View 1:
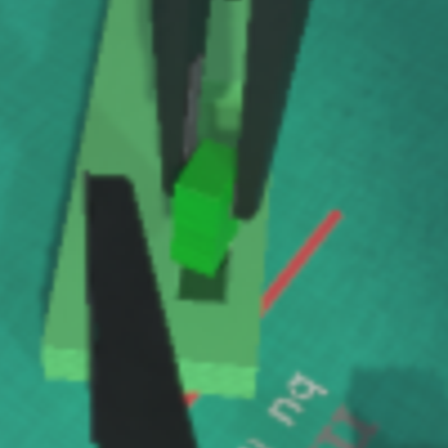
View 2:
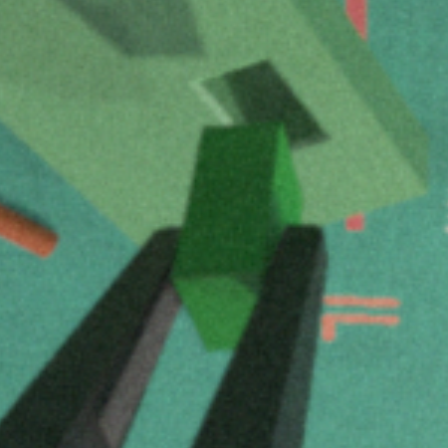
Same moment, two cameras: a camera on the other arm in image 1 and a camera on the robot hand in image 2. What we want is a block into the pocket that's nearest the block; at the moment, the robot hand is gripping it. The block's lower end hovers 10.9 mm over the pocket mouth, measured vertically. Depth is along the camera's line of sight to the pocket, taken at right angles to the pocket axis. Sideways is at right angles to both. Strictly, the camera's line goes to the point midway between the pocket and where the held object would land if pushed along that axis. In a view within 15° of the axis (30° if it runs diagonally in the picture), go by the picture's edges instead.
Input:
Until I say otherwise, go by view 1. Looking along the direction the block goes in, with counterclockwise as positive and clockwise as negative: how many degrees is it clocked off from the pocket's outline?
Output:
-19.5°
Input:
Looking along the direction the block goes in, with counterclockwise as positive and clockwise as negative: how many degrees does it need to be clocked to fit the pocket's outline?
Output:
19.5°
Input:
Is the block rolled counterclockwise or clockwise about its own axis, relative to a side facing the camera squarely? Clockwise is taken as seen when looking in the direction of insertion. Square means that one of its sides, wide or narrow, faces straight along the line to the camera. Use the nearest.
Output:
clockwise
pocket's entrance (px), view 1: (203, 271)
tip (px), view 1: (204, 245)
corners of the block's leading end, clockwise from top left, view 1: (198, 214), (238, 230), (211, 277), (170, 260)
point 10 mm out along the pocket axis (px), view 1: (204, 247)
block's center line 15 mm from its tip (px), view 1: (208, 206)
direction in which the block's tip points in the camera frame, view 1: [0.01, 0.64, 0.77]
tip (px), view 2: (255, 162)
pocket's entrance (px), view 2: (262, 112)
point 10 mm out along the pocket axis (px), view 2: (254, 157)
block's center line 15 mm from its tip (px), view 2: (244, 238)
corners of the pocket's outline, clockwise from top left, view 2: (197, 85), (265, 62), (324, 137), (259, 157)
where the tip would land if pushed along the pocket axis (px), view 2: (264, 112)
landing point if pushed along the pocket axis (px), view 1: (203, 272)
